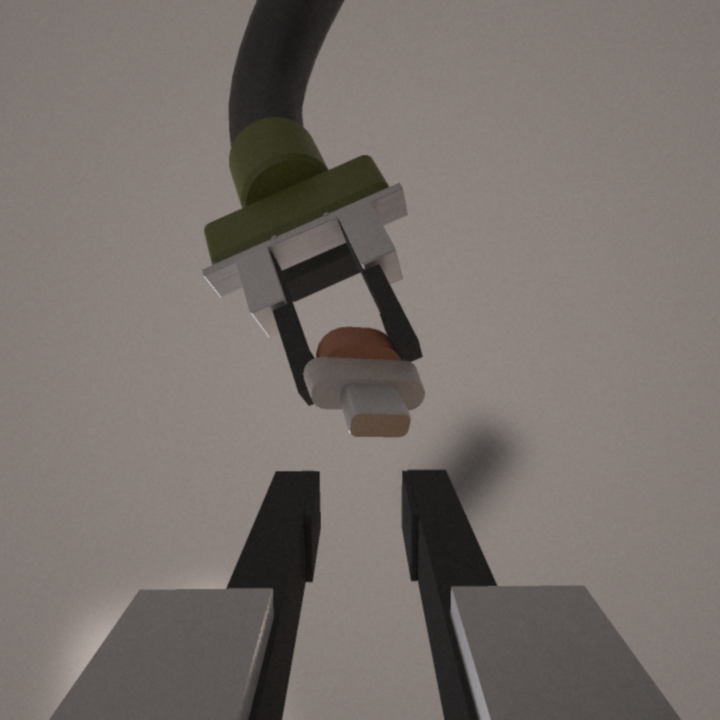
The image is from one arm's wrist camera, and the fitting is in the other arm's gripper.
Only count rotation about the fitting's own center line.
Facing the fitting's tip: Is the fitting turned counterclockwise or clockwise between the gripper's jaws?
clockwise
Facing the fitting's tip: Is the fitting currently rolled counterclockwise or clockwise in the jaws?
clockwise
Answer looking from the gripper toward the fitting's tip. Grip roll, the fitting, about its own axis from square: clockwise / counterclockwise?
counterclockwise
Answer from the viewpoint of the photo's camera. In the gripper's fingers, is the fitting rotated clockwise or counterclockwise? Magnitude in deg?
clockwise, 29°
